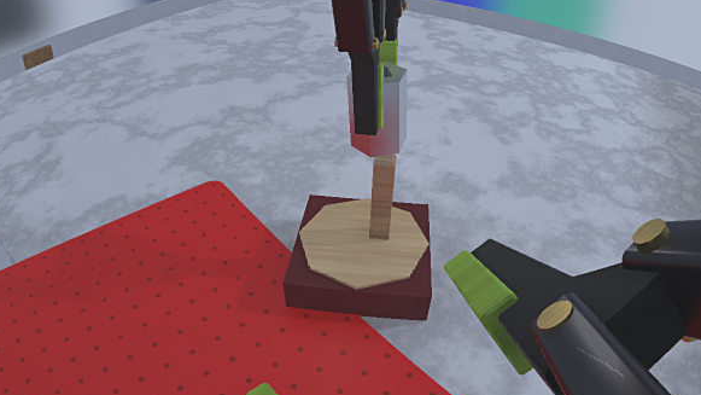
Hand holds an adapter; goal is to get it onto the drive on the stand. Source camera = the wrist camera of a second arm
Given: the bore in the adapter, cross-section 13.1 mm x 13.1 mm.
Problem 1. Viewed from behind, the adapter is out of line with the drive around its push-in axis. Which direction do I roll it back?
Clockwise

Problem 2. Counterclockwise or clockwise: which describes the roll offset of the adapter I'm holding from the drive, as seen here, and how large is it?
Counterclockwise, 17°.

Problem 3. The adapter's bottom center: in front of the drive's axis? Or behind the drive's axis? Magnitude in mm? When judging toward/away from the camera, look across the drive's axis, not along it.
1.3 mm in front

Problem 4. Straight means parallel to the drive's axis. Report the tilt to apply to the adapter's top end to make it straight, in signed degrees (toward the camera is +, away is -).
-3°

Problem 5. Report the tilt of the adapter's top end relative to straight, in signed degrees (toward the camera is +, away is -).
+3°
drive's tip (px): (385, 156)
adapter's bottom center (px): (379, 142)
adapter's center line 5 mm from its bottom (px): (378, 134)
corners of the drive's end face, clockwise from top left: (376, 151), (394, 152), (394, 162), (375, 161)
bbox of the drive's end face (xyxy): [375, 151, 394, 162]
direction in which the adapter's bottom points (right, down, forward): [0.03, 0.82, 0.57]
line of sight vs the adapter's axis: 57°
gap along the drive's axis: 10.2 mm
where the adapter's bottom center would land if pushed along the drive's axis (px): (378, 157)
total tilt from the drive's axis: 5°
